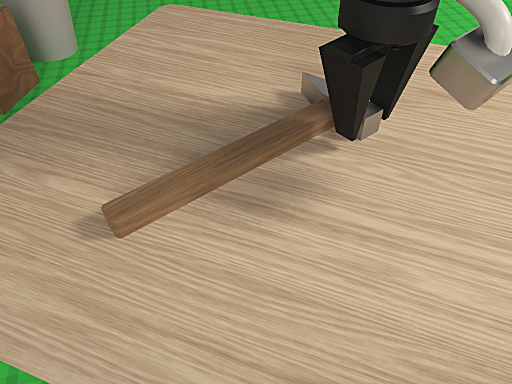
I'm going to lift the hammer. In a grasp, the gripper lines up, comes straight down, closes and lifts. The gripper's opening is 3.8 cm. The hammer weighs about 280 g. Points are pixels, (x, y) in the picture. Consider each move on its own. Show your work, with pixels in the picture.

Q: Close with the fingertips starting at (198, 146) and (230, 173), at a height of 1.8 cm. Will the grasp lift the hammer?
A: Way in: clear.
Between the pads: nothing. They close 0.2 cm short of it.
Answer: No

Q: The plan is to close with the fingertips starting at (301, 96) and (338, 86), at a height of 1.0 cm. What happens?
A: Way in: clear.
The fingers overlap it by 1.1 cm from their tips.
Width at the pads: 1.7 cm
Once gripped, the pads press on it about 15° from head-on.
Weight: about 280 g
Center of mass: (328, 113), 3.3 cm horizontally from the middle of where it's gripped
The pads can hold that.
Answer: It's held firmly, and lifts cleanly.

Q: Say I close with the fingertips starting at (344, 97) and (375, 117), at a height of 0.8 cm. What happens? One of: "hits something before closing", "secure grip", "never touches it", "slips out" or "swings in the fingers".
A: Way in: a finger hits the hammer at (376, 105).
Answer: hits something before closing
